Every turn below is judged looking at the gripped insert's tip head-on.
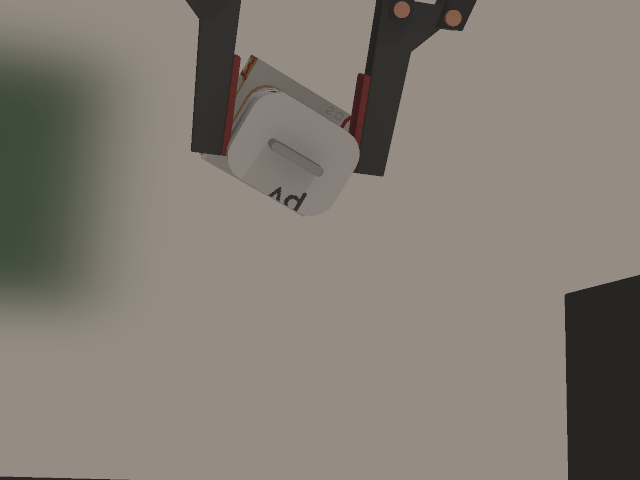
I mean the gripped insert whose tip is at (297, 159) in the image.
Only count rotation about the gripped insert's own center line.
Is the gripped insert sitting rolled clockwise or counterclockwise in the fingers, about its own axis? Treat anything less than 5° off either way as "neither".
Clockwise
